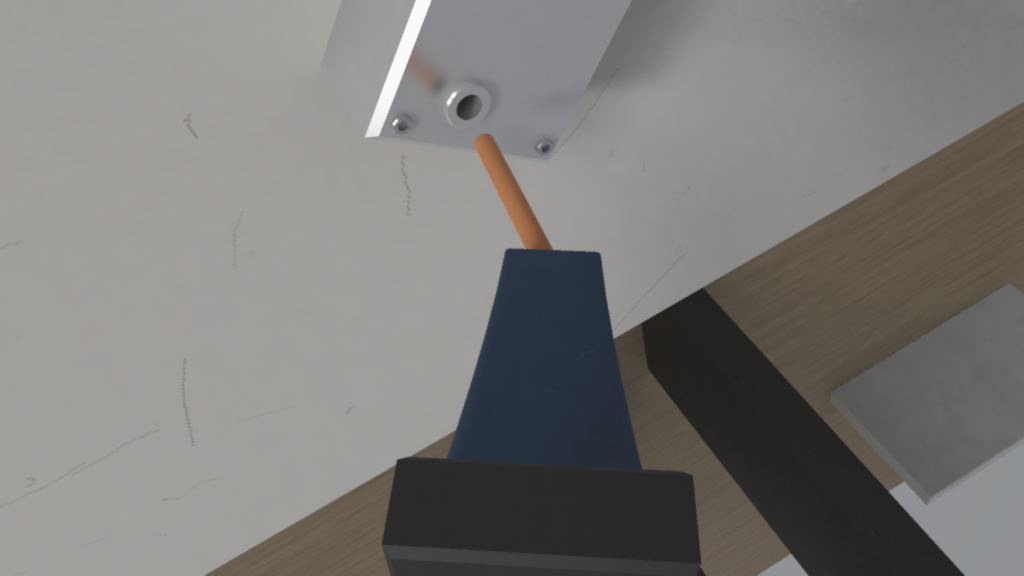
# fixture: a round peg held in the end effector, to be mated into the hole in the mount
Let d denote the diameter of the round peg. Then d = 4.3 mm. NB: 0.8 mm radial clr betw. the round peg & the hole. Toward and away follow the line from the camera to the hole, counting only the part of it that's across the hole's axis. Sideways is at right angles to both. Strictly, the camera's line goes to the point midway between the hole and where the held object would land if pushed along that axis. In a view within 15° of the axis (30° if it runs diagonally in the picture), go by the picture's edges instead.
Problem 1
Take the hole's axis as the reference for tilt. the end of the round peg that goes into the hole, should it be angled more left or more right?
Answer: left
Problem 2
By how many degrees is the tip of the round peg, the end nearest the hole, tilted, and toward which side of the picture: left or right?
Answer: 7° to the right
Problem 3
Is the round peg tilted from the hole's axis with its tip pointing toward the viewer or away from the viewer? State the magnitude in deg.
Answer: 5 degrees away
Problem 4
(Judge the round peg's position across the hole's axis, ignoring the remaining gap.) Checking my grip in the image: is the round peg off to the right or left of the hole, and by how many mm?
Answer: Left, 2.1 mm
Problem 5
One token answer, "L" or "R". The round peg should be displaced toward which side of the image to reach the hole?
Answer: R
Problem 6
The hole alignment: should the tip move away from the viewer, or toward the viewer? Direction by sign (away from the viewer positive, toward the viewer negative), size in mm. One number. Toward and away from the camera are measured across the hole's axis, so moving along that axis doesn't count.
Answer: -1.4
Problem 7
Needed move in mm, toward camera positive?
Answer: 1.4 mm
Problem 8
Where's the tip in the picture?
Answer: [483, 141]
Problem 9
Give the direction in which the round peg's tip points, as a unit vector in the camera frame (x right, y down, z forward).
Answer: [-0.32, -0.69, 0.65]
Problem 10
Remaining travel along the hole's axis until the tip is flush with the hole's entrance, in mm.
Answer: 9.2 mm
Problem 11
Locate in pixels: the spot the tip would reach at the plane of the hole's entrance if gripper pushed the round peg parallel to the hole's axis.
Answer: [464, 117]
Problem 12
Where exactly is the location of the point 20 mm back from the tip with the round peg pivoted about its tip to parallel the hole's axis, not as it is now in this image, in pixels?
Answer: [529, 199]
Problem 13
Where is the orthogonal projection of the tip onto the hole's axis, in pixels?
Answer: [488, 131]
